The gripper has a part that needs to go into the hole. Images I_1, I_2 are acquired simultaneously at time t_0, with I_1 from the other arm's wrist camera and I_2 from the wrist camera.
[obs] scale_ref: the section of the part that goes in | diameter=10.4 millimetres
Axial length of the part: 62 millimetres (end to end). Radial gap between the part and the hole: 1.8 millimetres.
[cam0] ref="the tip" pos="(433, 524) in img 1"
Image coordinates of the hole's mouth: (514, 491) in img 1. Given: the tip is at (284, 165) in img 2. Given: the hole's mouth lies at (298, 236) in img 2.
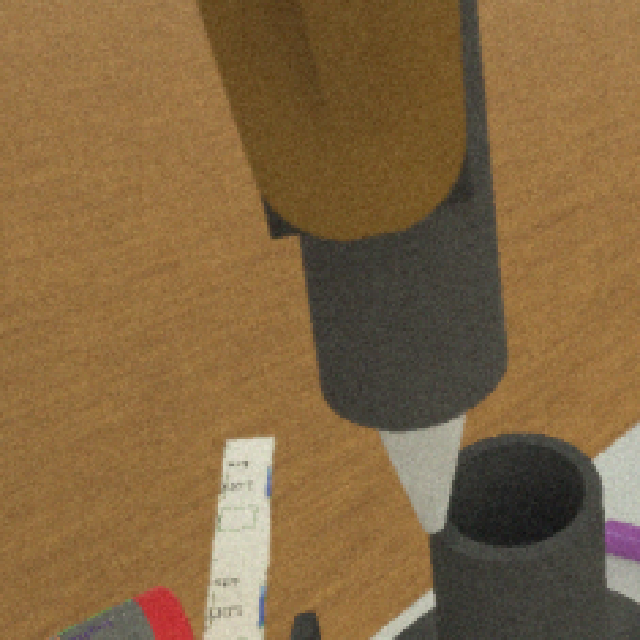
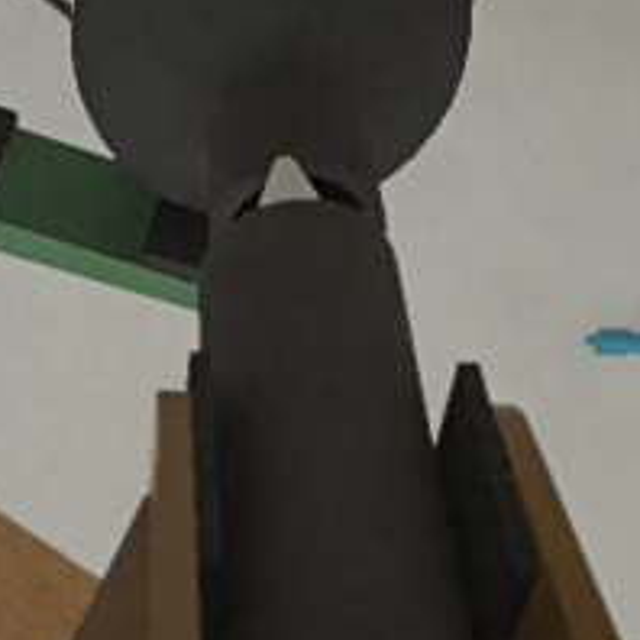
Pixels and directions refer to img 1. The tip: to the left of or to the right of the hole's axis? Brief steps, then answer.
Tip at (433, 524), hole at (514, 491)
Gap along the axis ≈ 0.2 mm
Pushed straight in, it lands at (433, 525)
Its miss has a component of 83.5 px to the left
Scale that way ≈ 10.39 px/mm
Offset = 83.5 / 10.39 = 8.0 mm
Answer: Left

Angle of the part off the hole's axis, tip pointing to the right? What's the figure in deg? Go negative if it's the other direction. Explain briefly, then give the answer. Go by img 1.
Tip at (433, 524)
30 mm back along its center line: (401, 243)
If it were straight, that would be at (408, 238)
The difference has a component of 7.1 px to the left
At about 11.58 px/mm, that's 7.1 / 11.58 = 0.6 mm
Its rear end leans asin(0.6 / 30) = 1° that way, so its tip points to the right
Answer: 1

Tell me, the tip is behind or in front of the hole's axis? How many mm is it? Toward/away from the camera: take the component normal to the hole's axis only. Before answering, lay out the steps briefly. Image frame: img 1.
Img 1: tip at (433, 524), hole at (514, 491)
Img 2: tip at (284, 165), hole at (298, 236)
Let g be the gap along the axis, d the offset away from img 1's camera, and s the offset to the right in img 1
s ≈ -8.0 mm
In img 1 it looks -2.1 mm out along the axis: 0.76 g + 0.65 d + 0.03 s = -2.1
In img 2 it looks -0.3 mm across the axis (right is positive): 0.95 d - 0.32 s = -0.3
Solving: g = 0.1 mm, d = -3.0 mm
Answer: In front, 3.0 mm
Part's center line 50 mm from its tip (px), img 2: (330, 588)
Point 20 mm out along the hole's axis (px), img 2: (318, 377)
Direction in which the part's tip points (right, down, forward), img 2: [0.00, -0.74, 0.67]
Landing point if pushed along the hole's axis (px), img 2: (284, 164)

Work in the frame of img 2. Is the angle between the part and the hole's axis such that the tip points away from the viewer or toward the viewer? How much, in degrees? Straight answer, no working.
Away, 2°

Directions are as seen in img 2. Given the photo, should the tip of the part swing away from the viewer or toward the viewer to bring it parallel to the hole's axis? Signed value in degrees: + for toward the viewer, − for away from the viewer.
2
